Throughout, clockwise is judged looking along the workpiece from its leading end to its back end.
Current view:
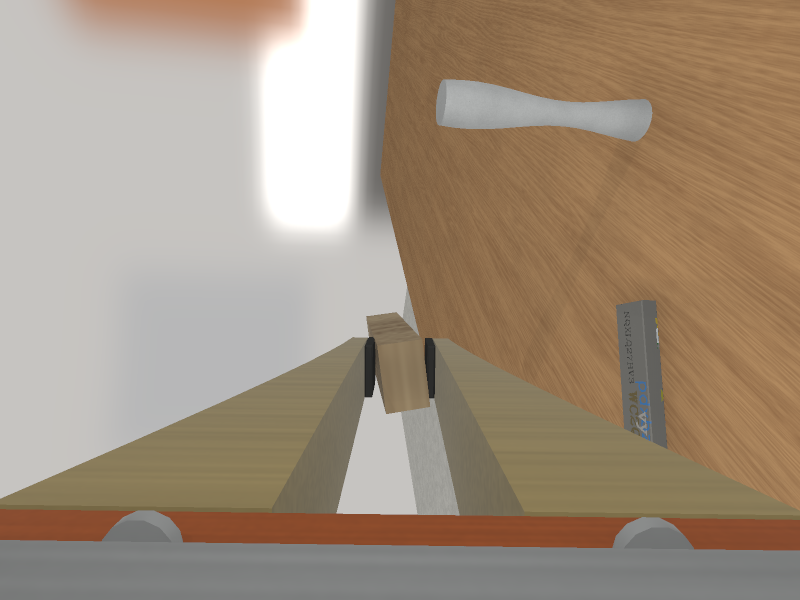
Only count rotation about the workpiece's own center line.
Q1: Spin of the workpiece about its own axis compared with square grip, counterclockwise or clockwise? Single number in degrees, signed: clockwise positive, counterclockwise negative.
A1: 8
